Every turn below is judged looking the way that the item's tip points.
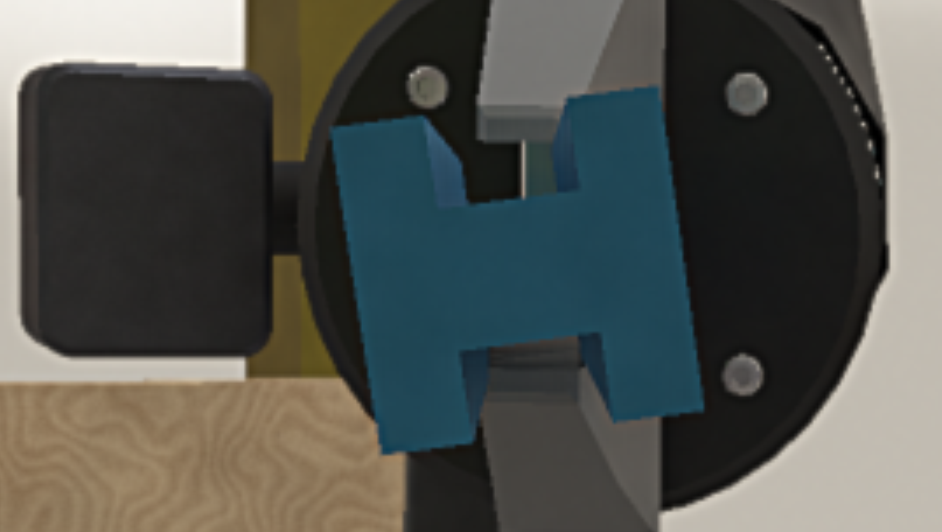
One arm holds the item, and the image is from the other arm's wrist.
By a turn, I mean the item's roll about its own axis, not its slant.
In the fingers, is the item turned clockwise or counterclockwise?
Clockwise
